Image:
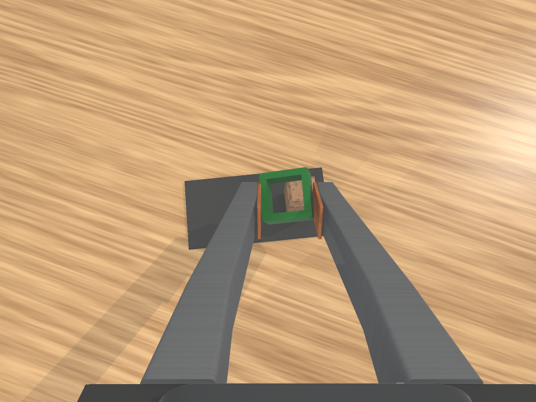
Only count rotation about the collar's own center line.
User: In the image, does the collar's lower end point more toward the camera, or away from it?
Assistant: away
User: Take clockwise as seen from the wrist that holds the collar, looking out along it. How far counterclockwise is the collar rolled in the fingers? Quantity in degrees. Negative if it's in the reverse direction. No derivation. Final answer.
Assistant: 3.9
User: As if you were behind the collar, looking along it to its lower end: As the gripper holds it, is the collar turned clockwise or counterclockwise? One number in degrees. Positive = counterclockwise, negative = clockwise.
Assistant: 3.9
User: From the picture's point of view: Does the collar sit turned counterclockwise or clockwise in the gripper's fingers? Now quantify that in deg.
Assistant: 3.9° counterclockwise
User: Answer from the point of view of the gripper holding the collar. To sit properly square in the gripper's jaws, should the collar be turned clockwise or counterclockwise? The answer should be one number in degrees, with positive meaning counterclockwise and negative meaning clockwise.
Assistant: -3.9
